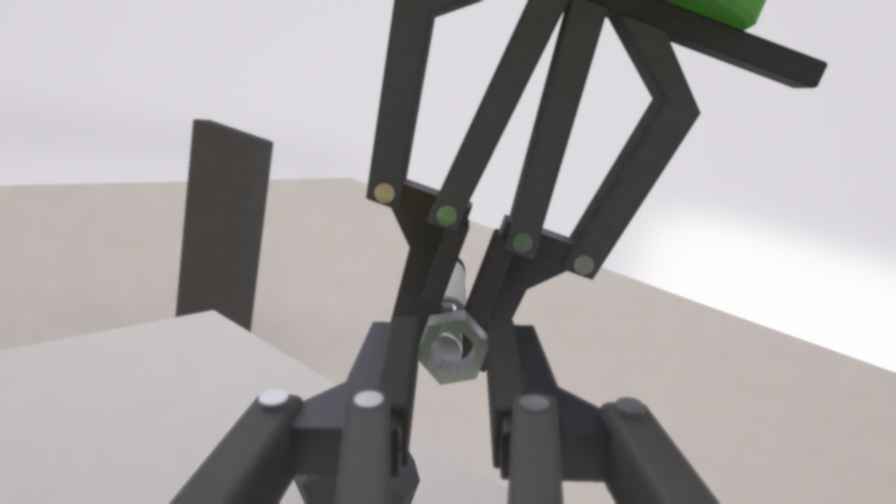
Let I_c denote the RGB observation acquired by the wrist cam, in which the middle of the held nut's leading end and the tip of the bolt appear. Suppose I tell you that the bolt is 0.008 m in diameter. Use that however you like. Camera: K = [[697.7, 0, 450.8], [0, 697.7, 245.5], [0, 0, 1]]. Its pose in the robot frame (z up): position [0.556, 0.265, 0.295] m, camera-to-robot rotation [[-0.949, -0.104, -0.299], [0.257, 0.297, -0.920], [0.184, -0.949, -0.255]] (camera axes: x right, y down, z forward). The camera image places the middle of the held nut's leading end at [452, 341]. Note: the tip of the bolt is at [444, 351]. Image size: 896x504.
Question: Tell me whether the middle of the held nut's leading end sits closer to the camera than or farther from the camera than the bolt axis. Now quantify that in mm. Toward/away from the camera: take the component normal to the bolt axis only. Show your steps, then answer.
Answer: Leading end at [452, 341], bolt at [444, 351]
Gap along the axis ≈ 3.9 mm
Pushed straight on, it lands at [453, 336]
Its miss has a component of 15.9 px closer to the camera
Scale that way ≈ 4.48 px/mm
Offset = 15.9 / 4.48 = 3.5 mm
So: Closer, 3.5 mm

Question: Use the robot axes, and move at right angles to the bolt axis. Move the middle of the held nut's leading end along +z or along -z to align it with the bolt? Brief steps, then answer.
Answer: Move right ≈ -1.8 mm, along [-0.95, 0.27, 0.14]
Move farther from the camera ≈ 3.6 mm, along [-0.11, 0.14, -0.98]
z: -1.8 × 0.14 + 3.6 × -0.98 = -3.8 mm
So: -z

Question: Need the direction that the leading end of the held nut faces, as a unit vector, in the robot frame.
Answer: [-0.28, -0.96, -0.07]

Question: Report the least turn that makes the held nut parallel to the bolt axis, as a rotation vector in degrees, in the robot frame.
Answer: [2, -1, -1]

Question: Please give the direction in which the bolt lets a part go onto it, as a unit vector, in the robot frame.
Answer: [-0.29, -0.95, -0.11]

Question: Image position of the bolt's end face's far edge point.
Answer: [443, 368]

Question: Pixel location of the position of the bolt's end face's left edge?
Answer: [426, 350]

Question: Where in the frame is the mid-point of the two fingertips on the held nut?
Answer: [452, 342]

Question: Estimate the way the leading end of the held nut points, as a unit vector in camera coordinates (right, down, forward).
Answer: [0.01, -0.19, 0.98]

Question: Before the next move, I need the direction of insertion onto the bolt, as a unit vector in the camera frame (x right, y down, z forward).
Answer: [0.01, -0.15, 0.99]

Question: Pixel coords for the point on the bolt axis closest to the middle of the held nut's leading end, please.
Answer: [443, 357]

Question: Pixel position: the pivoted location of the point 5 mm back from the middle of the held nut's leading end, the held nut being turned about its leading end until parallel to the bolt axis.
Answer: [452, 348]
